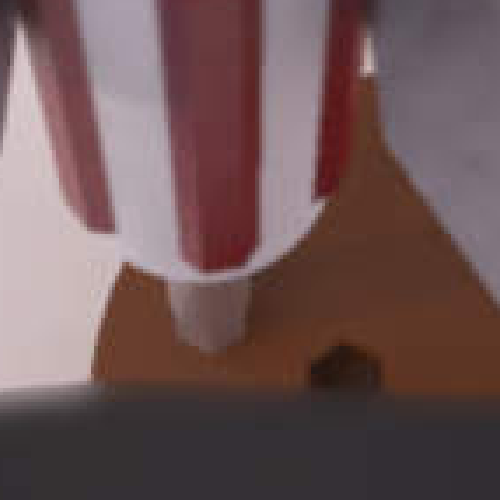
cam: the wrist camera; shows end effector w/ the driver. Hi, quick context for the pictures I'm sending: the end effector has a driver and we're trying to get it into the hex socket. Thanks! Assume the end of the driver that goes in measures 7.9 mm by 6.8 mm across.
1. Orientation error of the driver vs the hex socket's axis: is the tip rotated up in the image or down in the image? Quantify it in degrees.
0°

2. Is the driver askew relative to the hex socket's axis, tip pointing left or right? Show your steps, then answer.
Tip at (210, 317)
50 mm back along its center line: (202, 174)
If it were straight, that would be at (81, 181)
The difference has a component of 118.3 px right
At about 11.82 px/mm, that's 118.3 / 11.82 = 10.0 mm
Its top leans asin(10.0 / 50) = 12° that way, so its tip points left
Answer: Left

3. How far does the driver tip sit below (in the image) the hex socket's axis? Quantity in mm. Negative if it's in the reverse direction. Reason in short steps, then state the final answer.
Tip at (210, 317), hex socket at (344, 382)
Gap along the axis ≈ 0.7 mm
Pushed straight in, it lands at (212, 318)
Its miss has a component of 69.3 px up in the image
Scale that way ≈ 10.06 px/mm
Offset = 69.3 / 10.06 = 6.9 mm
Answer: -6.9

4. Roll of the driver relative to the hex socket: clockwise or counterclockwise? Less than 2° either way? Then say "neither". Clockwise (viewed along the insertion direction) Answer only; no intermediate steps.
neither

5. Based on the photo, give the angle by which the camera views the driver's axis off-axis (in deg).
13

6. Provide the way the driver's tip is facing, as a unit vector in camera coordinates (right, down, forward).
[0.00, 0.43, 0.90]

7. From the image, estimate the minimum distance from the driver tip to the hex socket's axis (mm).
15.1
